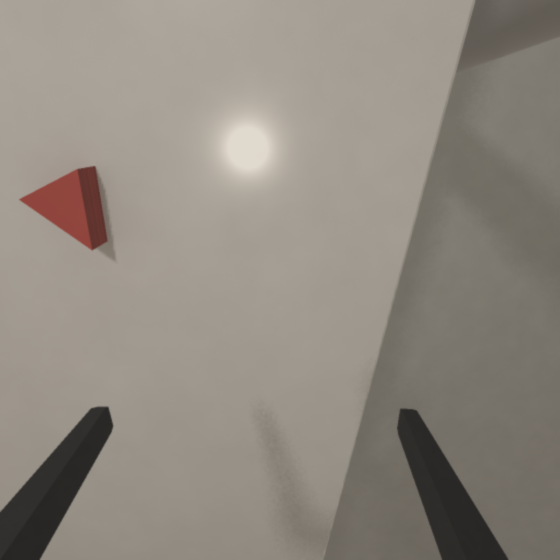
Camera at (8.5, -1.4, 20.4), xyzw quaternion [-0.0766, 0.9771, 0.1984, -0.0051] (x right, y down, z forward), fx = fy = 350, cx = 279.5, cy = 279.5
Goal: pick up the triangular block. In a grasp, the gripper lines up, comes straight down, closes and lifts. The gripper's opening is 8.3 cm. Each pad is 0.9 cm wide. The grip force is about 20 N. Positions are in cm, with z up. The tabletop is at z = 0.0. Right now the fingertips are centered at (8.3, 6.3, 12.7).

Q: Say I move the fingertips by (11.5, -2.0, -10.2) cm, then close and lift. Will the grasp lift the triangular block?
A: No

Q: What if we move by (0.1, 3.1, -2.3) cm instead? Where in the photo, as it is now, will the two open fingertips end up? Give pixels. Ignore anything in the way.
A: (139, 433) and (355, 435)

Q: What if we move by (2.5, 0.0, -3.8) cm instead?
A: (91, 334) and (306, 335)

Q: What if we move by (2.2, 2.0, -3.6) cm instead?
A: (98, 380) and (303, 381)

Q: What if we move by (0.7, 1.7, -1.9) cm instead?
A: (116, 411) and (349, 412)

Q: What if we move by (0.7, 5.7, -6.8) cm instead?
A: (161, 399) and (317, 400)
